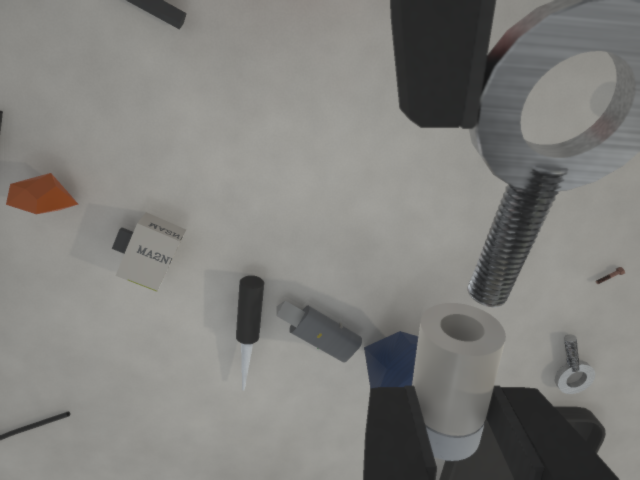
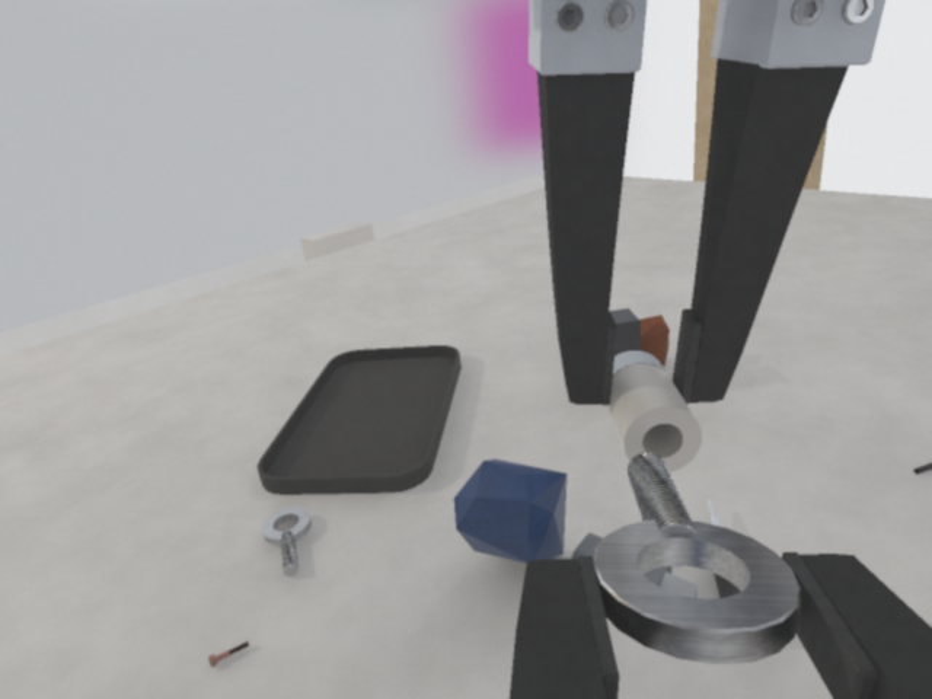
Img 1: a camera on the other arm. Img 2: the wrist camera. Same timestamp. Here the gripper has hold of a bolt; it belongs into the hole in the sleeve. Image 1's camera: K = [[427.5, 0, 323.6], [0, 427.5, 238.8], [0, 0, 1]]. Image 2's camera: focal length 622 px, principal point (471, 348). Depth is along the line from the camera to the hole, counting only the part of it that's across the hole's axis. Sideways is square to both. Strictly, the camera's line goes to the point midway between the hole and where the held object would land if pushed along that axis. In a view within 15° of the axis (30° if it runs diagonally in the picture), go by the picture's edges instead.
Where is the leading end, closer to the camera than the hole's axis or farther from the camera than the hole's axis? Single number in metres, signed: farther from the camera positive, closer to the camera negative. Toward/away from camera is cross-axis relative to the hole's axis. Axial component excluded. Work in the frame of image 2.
0.0005
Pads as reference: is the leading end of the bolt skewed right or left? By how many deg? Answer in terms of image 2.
right, 5°
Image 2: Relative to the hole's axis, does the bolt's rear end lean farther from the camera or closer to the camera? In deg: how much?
closer, 11°
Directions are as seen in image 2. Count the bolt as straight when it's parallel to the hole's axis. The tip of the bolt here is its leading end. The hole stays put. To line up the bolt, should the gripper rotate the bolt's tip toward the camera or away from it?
Rotate the tip 11° toward the camera.
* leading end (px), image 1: (486, 294)
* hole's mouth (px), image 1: (462, 327)
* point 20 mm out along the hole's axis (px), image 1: (478, 240)
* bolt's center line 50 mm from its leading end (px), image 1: (603, 23)
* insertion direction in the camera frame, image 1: [0.00, 0.89, 0.46]
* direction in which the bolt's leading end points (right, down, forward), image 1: [-0.08, 0.79, 0.60]
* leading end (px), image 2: (645, 468)
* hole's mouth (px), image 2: (662, 441)
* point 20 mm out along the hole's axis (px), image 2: (691, 497)
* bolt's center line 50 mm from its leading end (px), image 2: (710, 629)
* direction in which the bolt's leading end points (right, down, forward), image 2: [0.10, -0.23, 0.97]
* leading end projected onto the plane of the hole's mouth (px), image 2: (639, 452)
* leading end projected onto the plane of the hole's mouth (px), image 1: (481, 318)
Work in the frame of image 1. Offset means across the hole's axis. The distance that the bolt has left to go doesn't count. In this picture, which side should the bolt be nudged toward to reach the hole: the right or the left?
It should be nudged toward the left.
